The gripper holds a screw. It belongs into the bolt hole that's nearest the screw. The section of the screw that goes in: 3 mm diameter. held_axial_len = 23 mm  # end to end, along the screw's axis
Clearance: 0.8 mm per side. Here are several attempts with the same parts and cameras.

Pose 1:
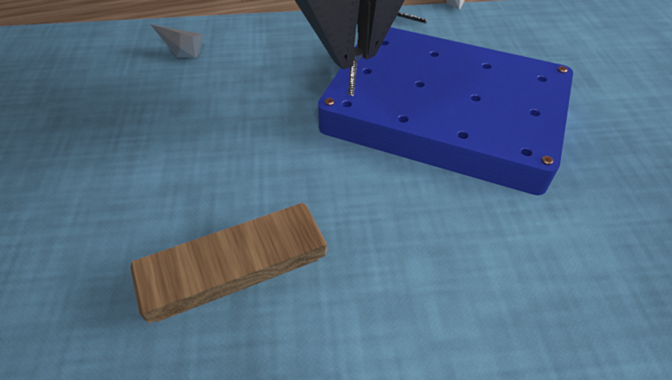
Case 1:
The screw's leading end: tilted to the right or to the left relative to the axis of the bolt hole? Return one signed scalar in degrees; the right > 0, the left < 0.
-2.8
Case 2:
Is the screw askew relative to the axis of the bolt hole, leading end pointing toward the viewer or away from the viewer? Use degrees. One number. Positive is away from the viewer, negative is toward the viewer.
-0.7
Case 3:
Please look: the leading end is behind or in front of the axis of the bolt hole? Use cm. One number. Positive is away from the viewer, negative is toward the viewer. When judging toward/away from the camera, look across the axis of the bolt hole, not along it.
0.06

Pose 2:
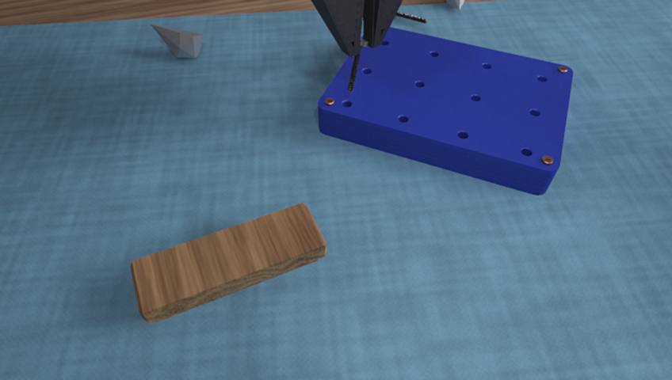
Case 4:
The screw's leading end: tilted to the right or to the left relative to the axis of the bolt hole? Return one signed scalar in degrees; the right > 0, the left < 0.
-9.9
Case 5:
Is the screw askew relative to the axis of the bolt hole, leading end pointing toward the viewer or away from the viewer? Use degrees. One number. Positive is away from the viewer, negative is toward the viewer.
-26.5
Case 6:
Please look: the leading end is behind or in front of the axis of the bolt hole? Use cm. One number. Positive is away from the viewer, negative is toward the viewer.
-0.14

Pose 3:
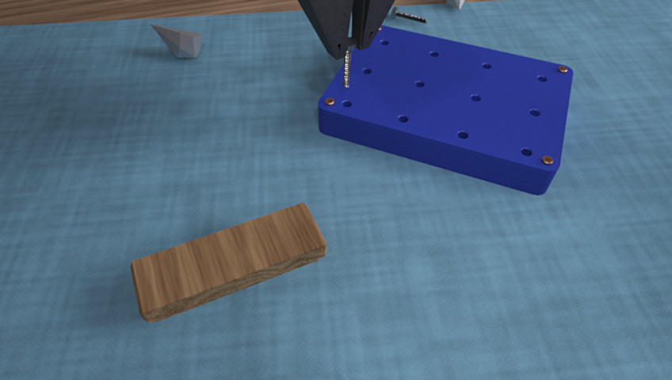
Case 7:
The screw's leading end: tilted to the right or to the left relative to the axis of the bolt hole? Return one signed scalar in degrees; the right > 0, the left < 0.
-1.5
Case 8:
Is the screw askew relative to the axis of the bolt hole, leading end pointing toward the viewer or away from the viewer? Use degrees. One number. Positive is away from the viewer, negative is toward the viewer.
-0.4
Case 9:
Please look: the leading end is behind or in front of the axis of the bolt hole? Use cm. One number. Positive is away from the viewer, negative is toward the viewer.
0.08

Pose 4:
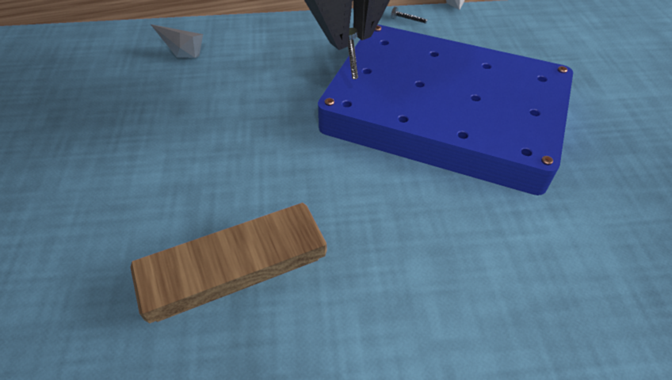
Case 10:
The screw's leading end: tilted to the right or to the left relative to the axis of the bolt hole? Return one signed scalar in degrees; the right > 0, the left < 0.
8.2
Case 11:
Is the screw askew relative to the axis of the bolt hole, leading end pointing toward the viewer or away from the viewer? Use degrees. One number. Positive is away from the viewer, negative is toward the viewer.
-5.0
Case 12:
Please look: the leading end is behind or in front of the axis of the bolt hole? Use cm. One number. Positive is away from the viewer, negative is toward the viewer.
0.44

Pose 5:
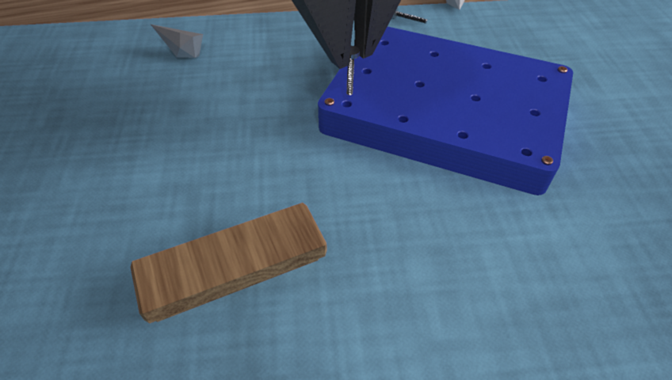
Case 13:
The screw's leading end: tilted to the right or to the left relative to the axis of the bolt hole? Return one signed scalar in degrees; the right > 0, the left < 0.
-0.5
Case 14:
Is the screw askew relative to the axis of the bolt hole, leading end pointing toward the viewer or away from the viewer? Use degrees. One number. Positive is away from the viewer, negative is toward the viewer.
-0.4
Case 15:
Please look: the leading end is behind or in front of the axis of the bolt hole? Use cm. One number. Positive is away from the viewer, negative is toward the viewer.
-0.14

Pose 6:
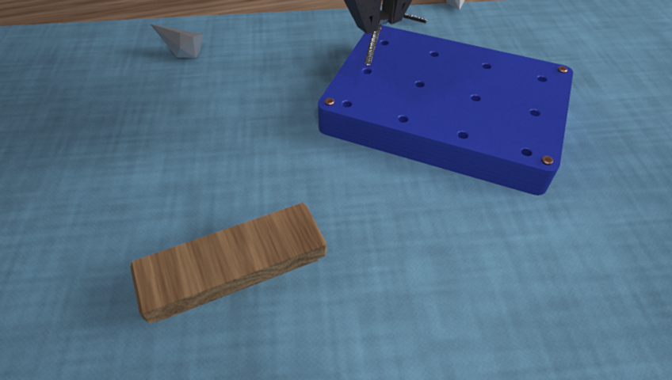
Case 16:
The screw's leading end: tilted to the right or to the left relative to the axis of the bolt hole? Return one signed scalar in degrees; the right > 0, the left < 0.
-9.3
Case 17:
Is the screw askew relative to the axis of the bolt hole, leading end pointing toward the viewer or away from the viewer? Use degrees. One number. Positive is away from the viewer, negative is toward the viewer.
0.8
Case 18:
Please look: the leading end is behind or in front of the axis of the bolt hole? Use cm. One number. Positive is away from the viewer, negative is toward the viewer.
-0.31
